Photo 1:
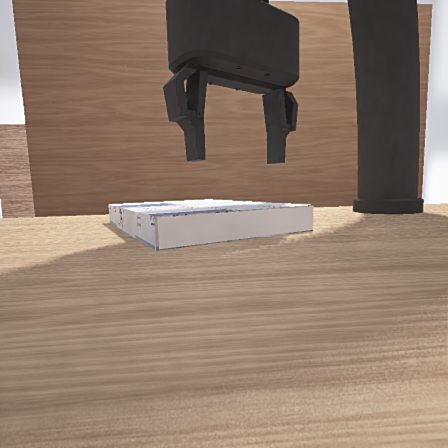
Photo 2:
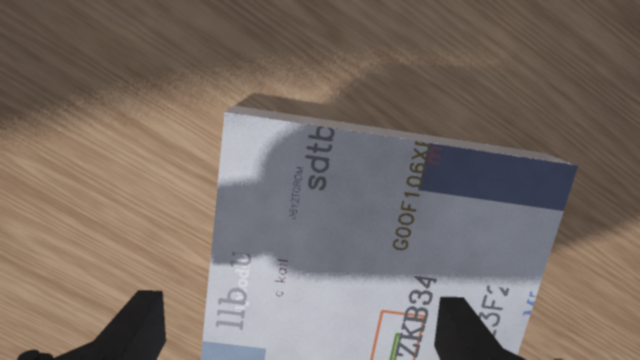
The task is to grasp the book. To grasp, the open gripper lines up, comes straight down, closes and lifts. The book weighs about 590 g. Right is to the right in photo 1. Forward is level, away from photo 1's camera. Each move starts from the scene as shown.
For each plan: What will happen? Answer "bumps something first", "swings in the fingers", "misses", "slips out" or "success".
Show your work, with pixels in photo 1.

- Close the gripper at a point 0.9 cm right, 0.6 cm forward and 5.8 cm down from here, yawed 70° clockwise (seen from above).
Open fingertips: (213, 217) and (291, 220)
Their height above the table: 0.8 cm
Way in: a finger hits the book at (294, 204).
Answer: bumps something first

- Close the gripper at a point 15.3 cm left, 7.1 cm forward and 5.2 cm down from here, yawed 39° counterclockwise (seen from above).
Open fingertips: (90, 216) and (136, 209)
Their height above the table: 1.4 cm
Way in: clear.
The fingers overlap it by 1.0 cm from their tips.
They meet a corner or a slope.
That's too steep for friction to hold.
Answer: slips out
